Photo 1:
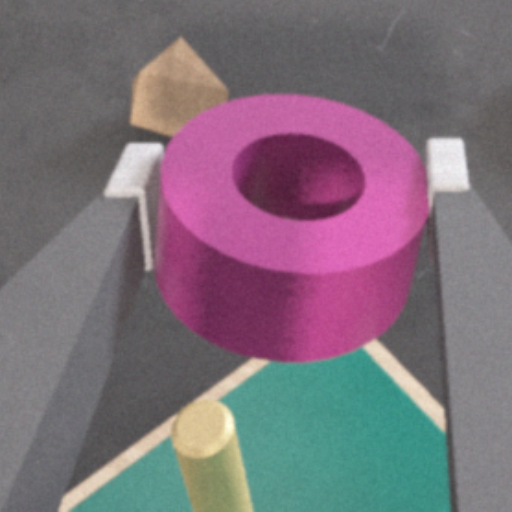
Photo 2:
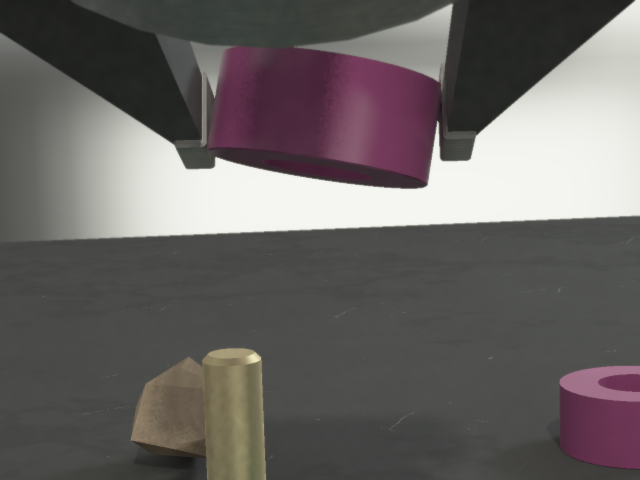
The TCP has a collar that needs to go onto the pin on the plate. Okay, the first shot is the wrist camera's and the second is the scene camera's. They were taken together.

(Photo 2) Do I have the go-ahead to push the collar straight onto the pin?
No. Tilt the collar's back end 11° to the left and 10° nearer to the camera, pivoting on its leading end. Shift the collar 16.0 mm to the left and 9.3 mm nearer to the camera. Then guide it straight on.
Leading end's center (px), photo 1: (285, 262)
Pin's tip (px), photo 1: (201, 425)
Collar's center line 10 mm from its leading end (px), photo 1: (293, 213)
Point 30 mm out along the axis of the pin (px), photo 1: (175, 323)
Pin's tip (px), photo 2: (231, 353)
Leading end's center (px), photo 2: (316, 169)
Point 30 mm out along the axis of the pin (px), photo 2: (223, 178)
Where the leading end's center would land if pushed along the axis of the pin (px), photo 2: (322, 338)
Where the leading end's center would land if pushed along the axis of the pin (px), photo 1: (298, 365)
